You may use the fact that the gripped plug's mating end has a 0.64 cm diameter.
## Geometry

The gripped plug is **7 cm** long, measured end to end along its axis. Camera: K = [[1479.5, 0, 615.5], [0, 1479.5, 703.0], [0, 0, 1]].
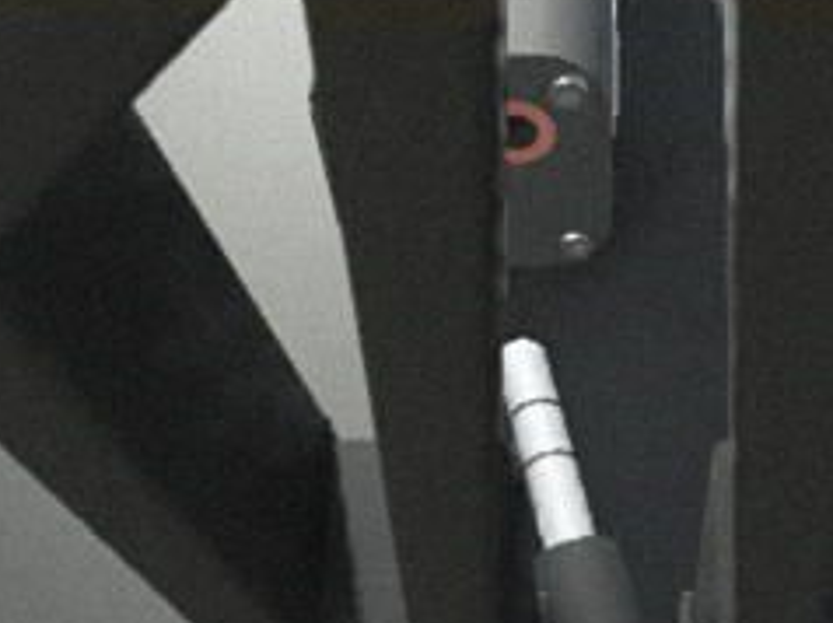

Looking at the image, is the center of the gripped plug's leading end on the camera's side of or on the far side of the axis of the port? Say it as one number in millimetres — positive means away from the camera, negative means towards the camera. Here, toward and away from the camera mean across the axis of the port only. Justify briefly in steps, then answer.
Tip at (518, 352), port at (516, 132)
Gap along the axis ≈ 41.9 mm
Pushed straight in, it lands at (529, 112)
Its miss has a component of 21.2 px towards the camera
Scale that way ≈ 5.54 px/mm
Offset = 21.2 / 5.54 = 3.8 mm
Answer: -3.8
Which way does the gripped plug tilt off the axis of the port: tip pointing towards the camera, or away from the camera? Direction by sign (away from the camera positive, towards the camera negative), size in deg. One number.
-4
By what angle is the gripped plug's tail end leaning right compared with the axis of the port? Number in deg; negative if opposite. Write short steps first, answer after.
Tip at (518, 352)
30 mm back along its center line: (574, 558)
If it were straight, that would be at (509, 553)
The difference has a component of 65.7 px right
At about 8.34 px/mm, that's 65.7 / 8.34 = 7.9 mm
Its tail end leans asin(7.9 / 30) = 15° that way, so its tip points left
Answer: 15
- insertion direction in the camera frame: [0.01, -0.90, 0.43]
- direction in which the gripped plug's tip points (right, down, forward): [-0.25, -0.91, 0.33]
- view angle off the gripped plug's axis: 57 degrees
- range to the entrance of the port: 22.6 cm
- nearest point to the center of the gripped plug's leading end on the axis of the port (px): (504, 370)
